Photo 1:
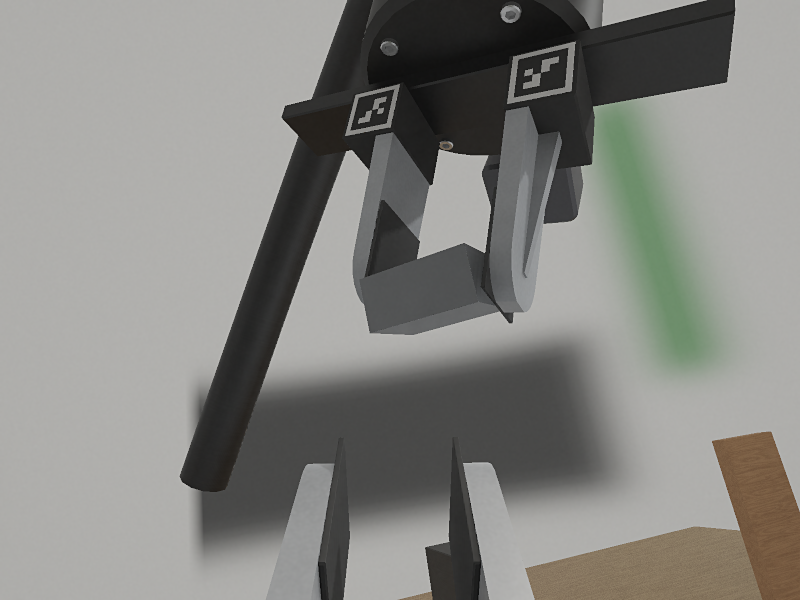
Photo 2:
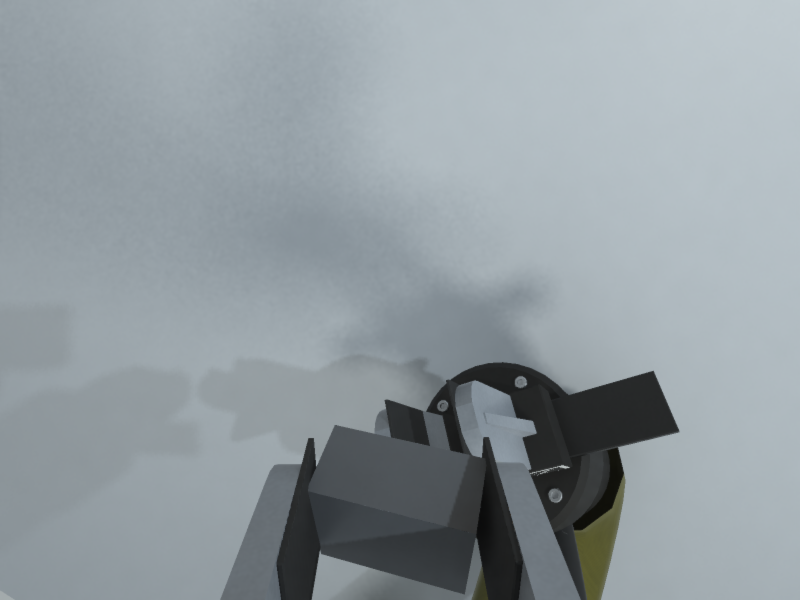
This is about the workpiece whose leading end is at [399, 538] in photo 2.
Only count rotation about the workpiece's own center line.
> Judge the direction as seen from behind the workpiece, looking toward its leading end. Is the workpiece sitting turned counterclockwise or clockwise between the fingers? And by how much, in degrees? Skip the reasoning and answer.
clockwise, 15.3 degrees

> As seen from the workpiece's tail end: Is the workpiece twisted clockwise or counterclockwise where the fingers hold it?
clockwise

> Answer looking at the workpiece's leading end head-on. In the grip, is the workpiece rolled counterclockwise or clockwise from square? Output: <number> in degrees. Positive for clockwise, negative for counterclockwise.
-15.3
